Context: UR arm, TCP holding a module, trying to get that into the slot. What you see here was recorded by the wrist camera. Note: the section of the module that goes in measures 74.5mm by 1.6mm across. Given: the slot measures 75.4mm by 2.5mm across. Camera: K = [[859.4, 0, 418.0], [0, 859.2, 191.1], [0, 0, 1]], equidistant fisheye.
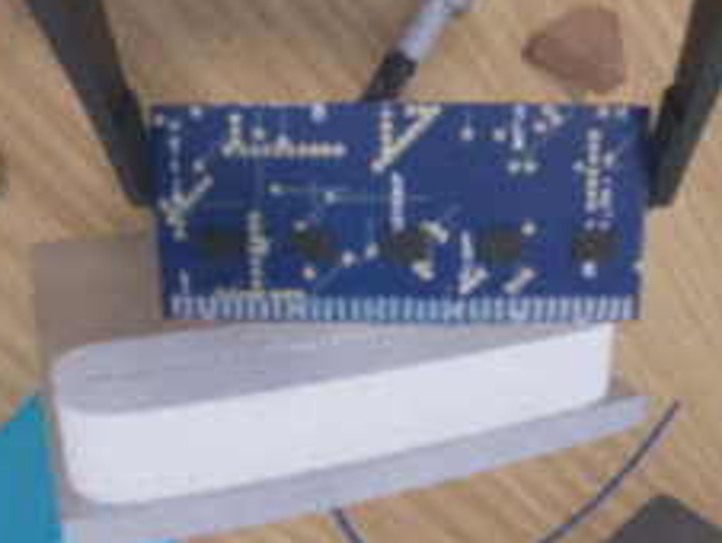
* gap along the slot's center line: 3 mm
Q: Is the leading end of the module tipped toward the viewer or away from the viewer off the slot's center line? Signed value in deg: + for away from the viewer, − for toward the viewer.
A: 0
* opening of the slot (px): [330, 342]
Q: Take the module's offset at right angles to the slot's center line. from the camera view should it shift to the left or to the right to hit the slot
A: to the left
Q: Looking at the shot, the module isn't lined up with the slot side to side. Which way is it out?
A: Right
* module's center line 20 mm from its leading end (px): [398, 194]
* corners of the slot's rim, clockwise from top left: [91, 374], [527, 306], [534, 310], [93, 380]
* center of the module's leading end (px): [399, 322]
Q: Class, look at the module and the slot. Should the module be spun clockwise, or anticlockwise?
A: anticlockwise
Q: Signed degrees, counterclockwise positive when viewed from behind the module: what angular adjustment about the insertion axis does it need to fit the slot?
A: +26
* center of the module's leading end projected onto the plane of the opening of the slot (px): [399, 342]
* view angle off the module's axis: 70 deg
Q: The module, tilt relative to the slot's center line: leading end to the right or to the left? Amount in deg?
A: 0 deg
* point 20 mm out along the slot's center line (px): [327, 217]
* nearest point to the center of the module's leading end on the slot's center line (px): [330, 322]
